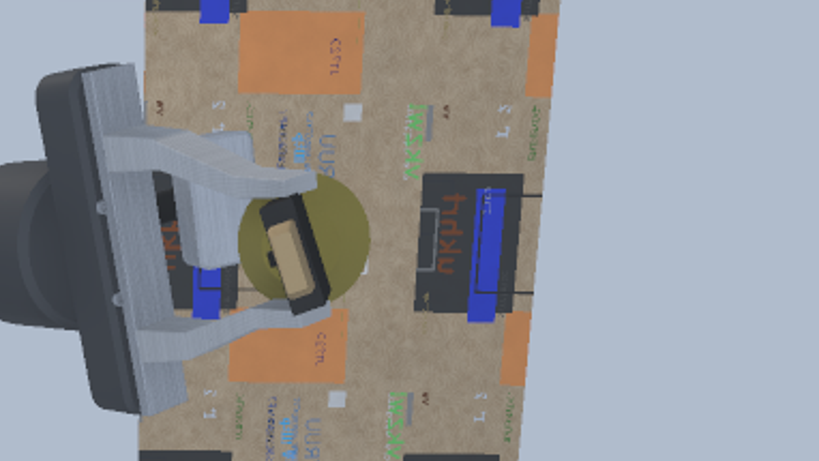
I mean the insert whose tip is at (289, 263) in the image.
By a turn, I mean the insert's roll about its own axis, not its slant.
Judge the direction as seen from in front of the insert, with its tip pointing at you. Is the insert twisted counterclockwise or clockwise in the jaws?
counterclockwise

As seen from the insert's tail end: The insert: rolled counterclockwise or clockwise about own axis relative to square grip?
clockwise

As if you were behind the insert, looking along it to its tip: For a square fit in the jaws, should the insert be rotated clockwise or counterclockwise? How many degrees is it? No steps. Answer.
11° counterclockwise
